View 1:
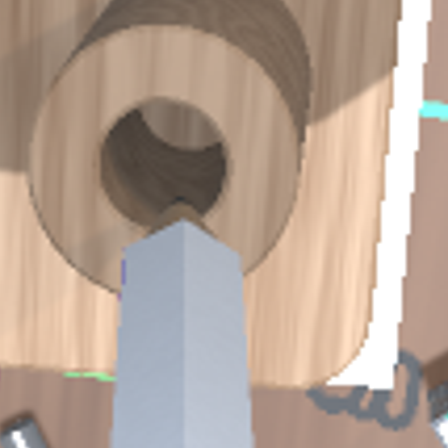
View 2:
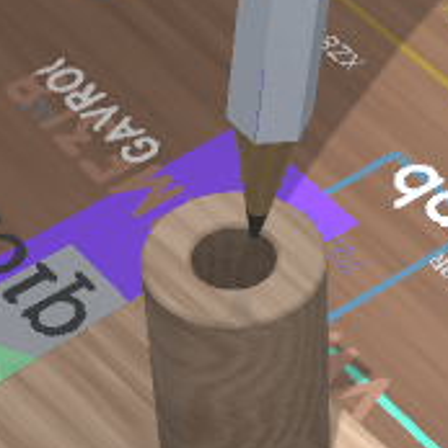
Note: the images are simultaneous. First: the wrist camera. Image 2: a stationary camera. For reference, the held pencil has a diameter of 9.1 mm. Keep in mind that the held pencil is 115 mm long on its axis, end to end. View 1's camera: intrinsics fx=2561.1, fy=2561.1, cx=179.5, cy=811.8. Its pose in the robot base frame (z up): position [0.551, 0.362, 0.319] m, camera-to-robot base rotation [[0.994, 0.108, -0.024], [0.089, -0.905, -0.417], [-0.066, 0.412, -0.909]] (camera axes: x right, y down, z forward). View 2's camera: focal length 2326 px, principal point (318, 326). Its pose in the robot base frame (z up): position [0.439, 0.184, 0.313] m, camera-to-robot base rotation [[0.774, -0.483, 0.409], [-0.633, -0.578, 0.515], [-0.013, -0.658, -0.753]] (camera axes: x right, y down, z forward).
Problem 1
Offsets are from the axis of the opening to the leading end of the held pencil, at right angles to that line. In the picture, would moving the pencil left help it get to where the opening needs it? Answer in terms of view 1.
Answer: Yes
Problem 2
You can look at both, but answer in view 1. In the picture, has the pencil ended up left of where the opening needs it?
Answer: No
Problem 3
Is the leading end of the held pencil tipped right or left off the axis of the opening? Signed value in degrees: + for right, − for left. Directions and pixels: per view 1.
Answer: -4
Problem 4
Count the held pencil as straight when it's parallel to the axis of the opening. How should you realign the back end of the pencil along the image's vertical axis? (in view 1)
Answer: Tilt it up
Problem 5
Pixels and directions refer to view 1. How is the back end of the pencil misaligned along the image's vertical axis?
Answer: Tilted down
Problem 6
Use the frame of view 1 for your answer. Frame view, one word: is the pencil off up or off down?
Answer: down
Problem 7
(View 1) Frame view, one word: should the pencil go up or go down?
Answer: up
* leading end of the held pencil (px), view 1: (179, 202)
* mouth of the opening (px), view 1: (162, 168)
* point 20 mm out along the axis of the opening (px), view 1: (140, 222)
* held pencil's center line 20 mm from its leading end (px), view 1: (179, 291)
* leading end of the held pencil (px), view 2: (254, 235)
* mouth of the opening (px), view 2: (233, 255)
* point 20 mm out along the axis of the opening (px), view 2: (225, 124)
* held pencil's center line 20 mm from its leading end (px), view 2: (270, 105)
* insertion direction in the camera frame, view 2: [0.01, 0.66, 0.75]
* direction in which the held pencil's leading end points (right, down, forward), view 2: [-0.11, 0.63, 0.77]
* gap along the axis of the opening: 3 mm
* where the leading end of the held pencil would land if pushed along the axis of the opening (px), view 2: (255, 257)
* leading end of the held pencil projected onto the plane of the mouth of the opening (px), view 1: (183, 193)
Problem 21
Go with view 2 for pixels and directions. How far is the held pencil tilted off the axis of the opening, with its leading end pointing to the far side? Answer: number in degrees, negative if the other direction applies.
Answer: +2
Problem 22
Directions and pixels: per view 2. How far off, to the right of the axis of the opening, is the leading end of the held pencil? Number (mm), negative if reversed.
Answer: +2
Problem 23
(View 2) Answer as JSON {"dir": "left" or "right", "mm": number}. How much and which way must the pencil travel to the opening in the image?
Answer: {"dir": "left", "mm": 2}
